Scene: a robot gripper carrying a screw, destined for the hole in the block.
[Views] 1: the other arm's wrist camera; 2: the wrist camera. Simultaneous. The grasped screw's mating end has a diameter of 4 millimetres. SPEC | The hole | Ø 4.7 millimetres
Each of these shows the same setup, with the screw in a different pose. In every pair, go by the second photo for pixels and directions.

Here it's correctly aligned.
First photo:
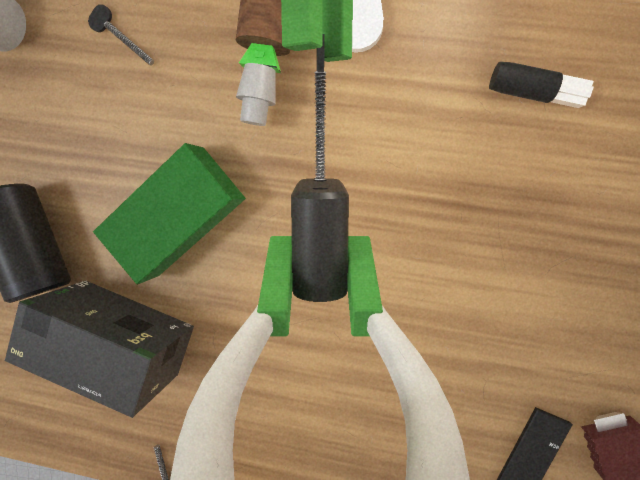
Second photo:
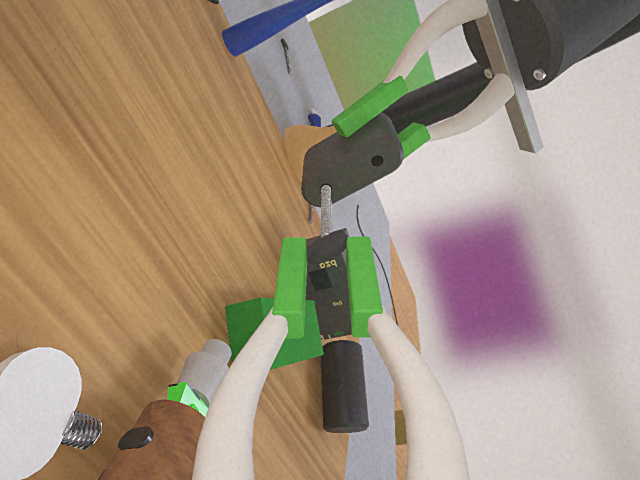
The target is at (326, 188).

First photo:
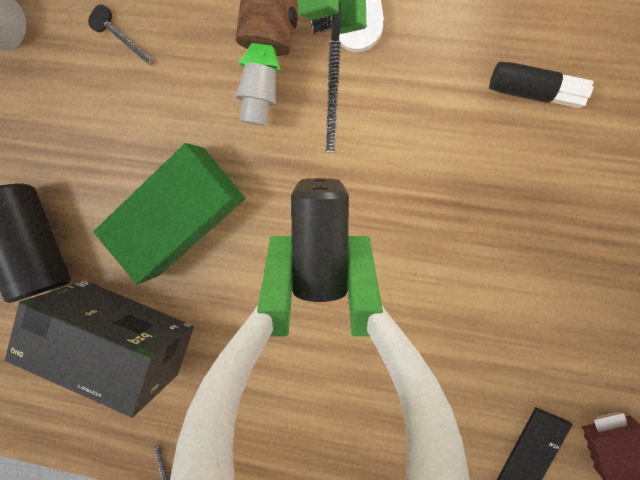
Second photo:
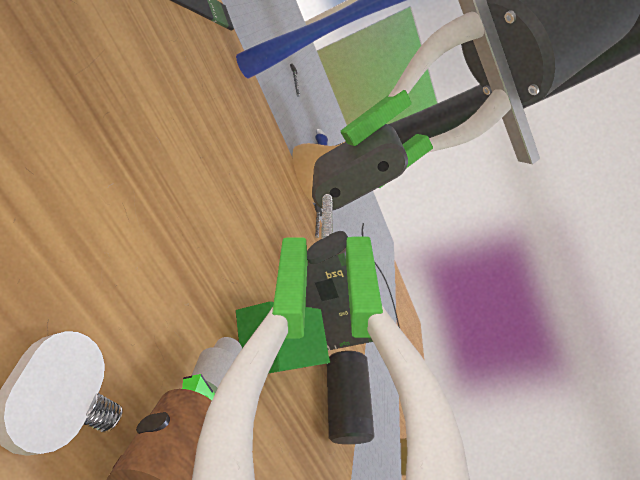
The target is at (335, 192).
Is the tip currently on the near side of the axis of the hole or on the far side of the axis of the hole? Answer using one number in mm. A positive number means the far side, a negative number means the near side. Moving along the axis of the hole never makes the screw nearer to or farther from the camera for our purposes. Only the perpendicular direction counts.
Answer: -2
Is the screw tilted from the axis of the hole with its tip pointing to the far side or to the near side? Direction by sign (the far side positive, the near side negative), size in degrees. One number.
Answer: +2.4
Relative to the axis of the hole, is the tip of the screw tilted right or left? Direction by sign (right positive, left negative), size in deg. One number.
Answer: 0.0
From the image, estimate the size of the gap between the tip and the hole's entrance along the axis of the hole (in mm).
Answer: 9 mm

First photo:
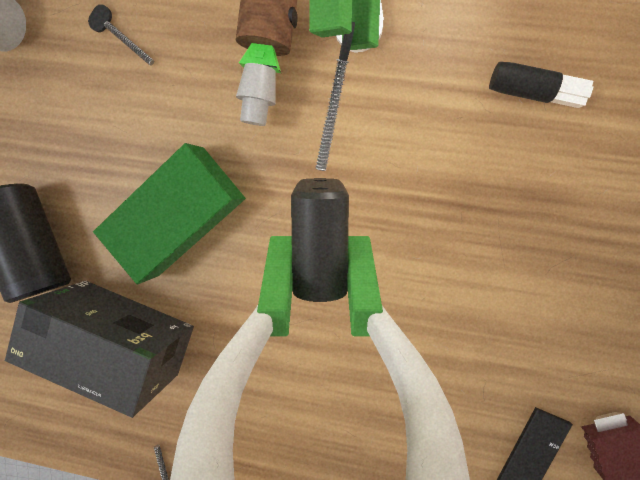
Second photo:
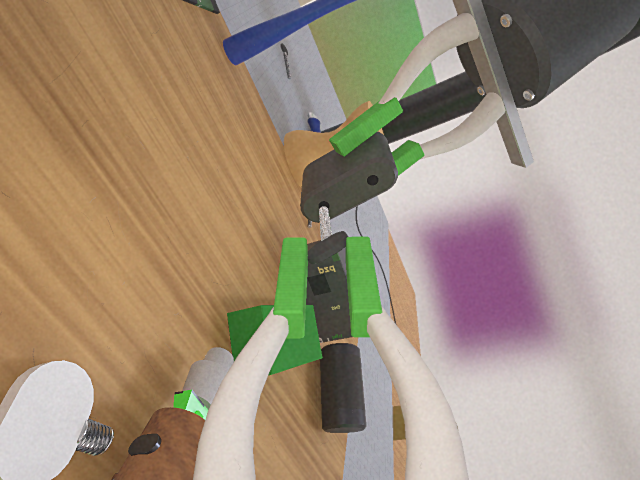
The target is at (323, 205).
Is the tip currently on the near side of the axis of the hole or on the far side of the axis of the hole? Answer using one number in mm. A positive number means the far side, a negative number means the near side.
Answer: 0
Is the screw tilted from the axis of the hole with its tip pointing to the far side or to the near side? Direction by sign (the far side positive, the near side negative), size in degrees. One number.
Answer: +14.3
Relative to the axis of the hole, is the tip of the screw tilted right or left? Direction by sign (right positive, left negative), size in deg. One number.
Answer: -1.7
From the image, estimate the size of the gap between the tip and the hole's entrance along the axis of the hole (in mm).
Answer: 4 mm

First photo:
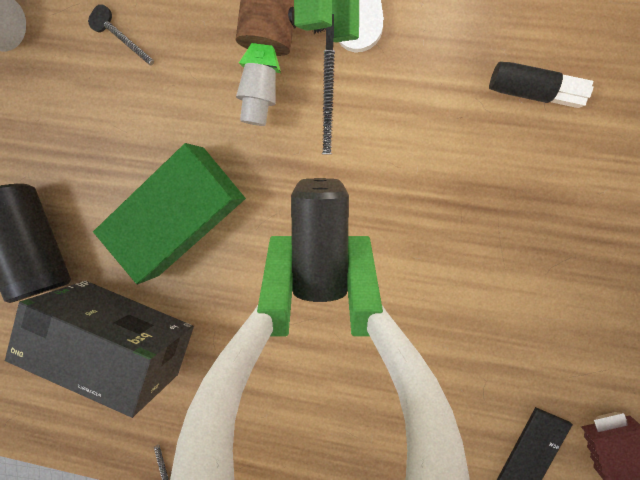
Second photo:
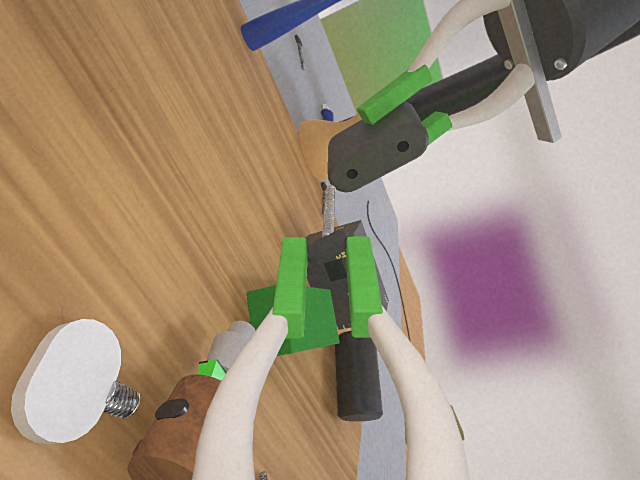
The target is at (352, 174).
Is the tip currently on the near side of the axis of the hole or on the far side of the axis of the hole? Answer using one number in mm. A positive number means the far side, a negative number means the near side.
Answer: +2
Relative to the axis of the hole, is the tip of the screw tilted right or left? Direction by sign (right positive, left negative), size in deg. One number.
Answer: +2.2
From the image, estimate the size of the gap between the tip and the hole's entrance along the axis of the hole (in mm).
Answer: 8 mm

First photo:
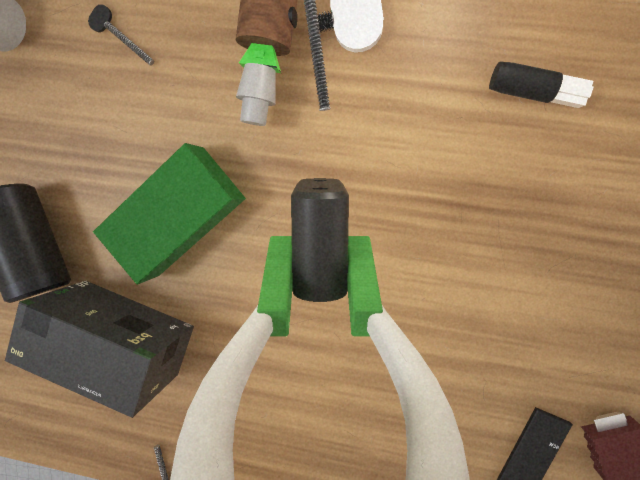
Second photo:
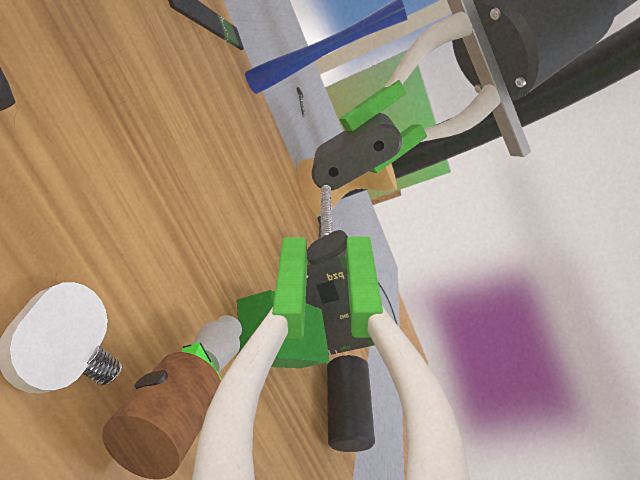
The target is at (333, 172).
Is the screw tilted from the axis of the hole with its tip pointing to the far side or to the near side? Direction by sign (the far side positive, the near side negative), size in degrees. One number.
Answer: -8.7
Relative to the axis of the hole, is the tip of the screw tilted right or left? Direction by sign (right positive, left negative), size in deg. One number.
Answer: -2.0
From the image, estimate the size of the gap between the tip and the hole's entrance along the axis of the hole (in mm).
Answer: 23 mm

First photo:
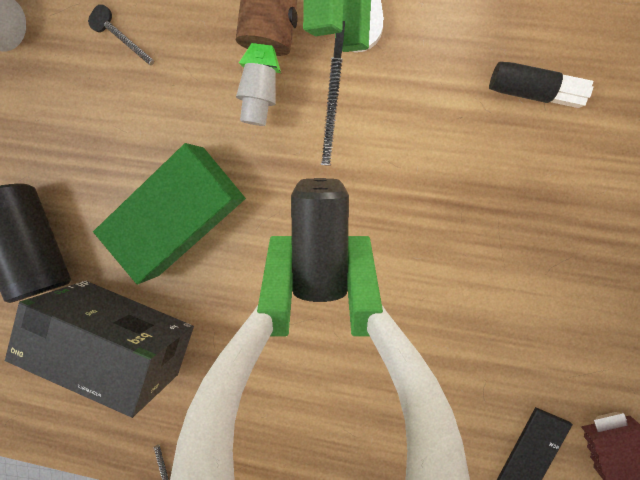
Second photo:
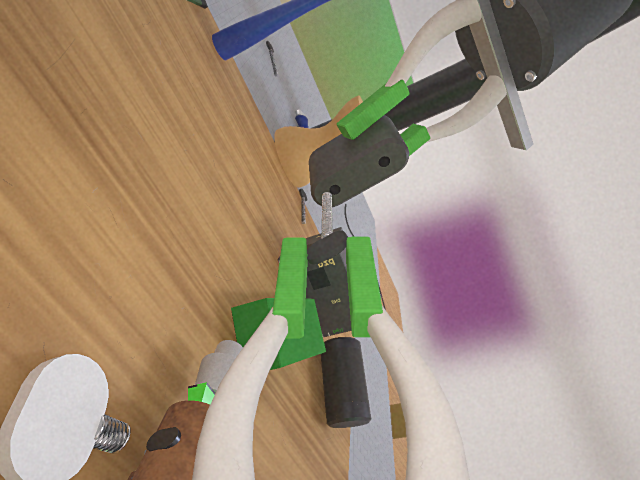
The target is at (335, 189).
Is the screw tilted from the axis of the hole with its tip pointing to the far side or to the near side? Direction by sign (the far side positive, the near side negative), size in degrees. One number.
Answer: +5.2
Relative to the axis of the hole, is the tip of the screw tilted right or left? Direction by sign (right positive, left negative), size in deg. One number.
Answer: +3.1
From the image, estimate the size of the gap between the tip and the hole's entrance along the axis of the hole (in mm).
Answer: 5 mm
